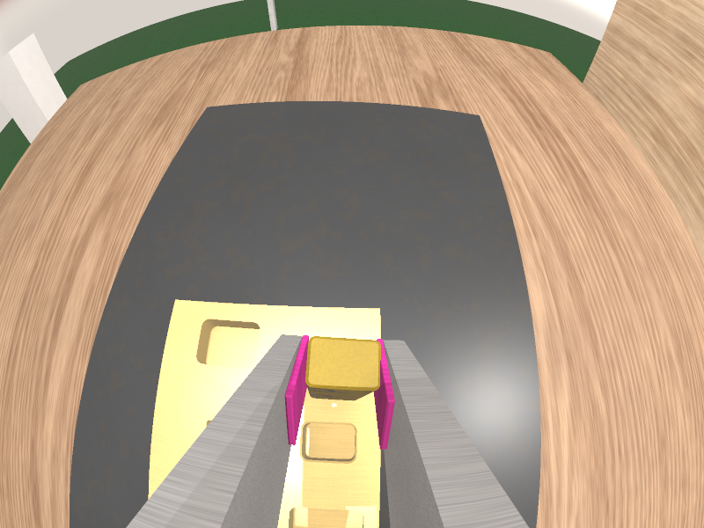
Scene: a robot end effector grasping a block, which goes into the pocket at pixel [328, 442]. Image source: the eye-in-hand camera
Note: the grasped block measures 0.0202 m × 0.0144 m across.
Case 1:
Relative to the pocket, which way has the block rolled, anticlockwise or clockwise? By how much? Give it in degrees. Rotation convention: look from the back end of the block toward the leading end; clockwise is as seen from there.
clockwise, 1 deg

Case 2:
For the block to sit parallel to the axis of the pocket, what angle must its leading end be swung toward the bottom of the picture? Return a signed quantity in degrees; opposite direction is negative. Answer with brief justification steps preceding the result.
Leading end at (334, 382)
30 mm back along its center line: (339, 372)
If it were straight, that would be at (329, 370)
The difference has a component of 1.8 px toward the bottom of the picture
At about 3.01 px/mm, that's 1.8 / 3.01 = 0.6 mm
Its back end leans asin(0.6 / 30) = 1° that way, so its leading end points toward the top of the picture
Answer: 1

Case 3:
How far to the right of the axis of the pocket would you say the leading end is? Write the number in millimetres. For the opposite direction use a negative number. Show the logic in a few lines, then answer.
Leading end at (334, 382), pocket at (328, 442)
Gap along the axis ≈ 2.9 mm
Pushed straight in, it lands at (335, 383)
Its miss has a component of 6.1 px to the right
Scale that way ≈ 2.42 px/mm
Offset = 6.1 / 2.42 = 2.5 mm
Answer: 2.5

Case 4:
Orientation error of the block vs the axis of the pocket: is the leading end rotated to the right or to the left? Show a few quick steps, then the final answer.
Leading end at (334, 382)
30 mm back along its center line: (339, 372)
If it were straight, that would be at (329, 370)
The difference has a component of 9.8 px to the right
At about 3.11 px/mm, that's 9.8 / 3.11 = 3.2 mm
Its back end leans asin(3.2 / 30) = 6° that way, so its leading end points to the left
Answer: left

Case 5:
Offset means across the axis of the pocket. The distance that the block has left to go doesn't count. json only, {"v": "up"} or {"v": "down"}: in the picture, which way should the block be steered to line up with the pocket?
{"v": "down"}

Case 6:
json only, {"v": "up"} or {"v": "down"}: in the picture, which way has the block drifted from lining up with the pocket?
{"v": "up"}

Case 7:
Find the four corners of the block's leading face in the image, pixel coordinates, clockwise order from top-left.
(313, 366), (357, 369), (356, 398), (311, 396)

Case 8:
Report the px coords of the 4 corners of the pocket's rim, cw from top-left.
(302, 422), (355, 425), (354, 462), (301, 459)

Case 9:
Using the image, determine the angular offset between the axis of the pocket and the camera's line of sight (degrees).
5 deg

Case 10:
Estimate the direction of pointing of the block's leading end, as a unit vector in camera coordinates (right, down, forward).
[-0.11, 0.47, 0.88]

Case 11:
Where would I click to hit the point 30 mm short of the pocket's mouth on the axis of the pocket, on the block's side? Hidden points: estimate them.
(321, 447)

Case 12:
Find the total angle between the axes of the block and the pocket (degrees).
6 deg
